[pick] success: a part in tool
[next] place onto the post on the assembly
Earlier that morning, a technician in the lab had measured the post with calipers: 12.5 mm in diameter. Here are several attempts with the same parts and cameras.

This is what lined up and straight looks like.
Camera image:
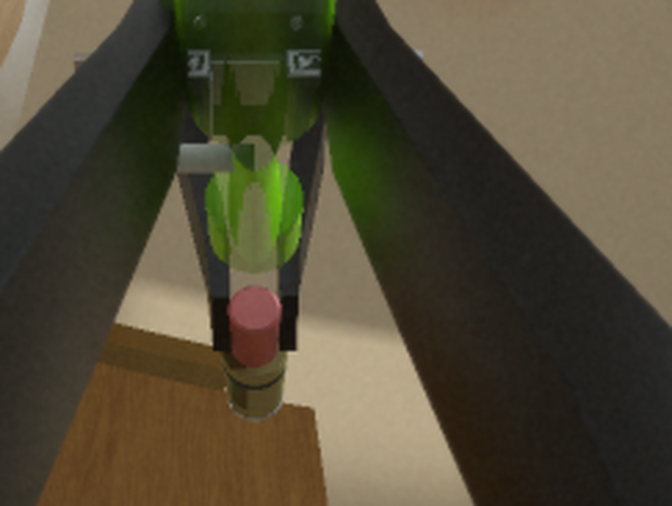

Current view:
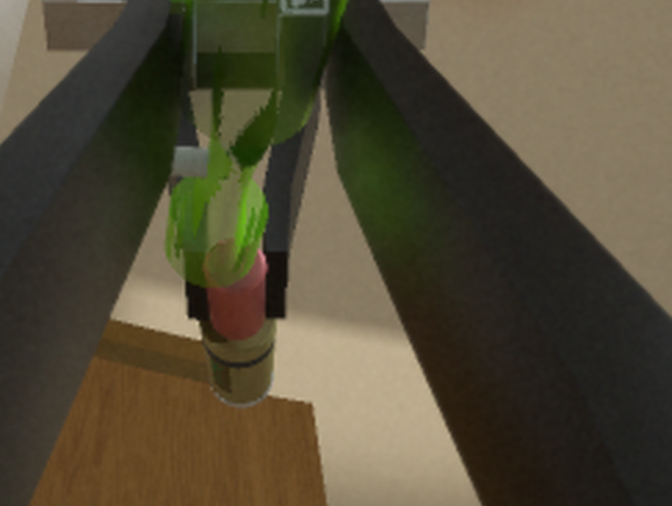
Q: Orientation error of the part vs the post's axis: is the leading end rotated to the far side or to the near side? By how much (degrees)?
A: near side, 3 degrees
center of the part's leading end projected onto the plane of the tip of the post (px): [212, 265]

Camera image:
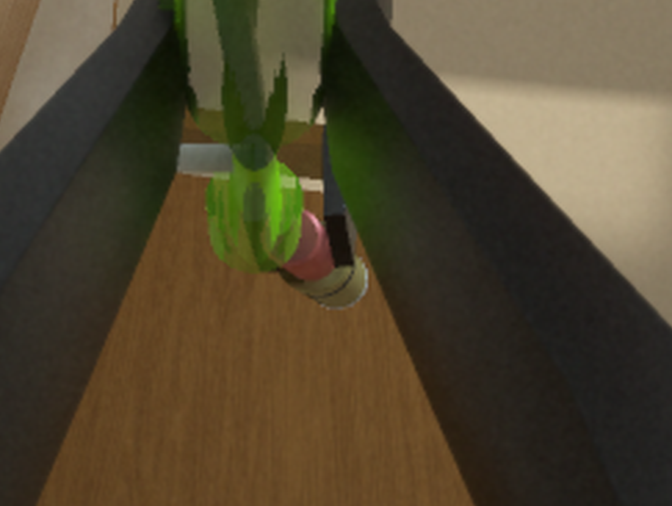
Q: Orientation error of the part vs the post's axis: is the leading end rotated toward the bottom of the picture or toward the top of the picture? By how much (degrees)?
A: down, 15 degrees
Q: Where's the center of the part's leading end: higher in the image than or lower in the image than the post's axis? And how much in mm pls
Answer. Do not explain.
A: lower, 1 mm
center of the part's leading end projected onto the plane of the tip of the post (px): [263, 239]

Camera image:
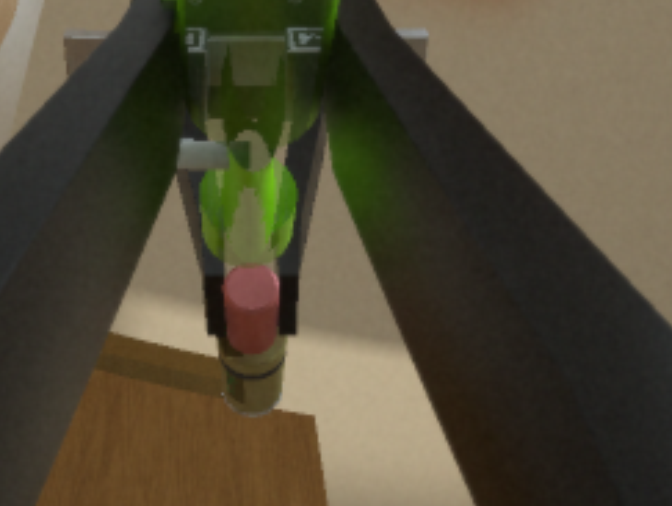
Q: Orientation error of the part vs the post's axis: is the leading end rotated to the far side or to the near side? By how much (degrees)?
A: far side, 2 degrees
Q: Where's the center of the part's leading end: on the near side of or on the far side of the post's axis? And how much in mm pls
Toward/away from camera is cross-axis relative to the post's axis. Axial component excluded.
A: far side, 2 mm
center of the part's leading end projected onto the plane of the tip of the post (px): [248, 280]

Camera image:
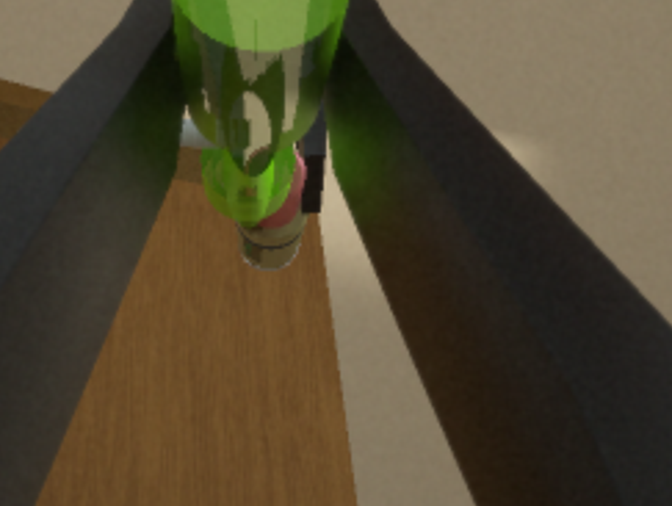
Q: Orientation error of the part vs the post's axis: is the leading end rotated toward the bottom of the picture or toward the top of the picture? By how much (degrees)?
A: down, 2 degrees
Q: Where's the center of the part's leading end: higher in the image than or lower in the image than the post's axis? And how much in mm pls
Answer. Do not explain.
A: lower, 2 mm
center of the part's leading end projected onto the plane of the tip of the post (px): [246, 181]
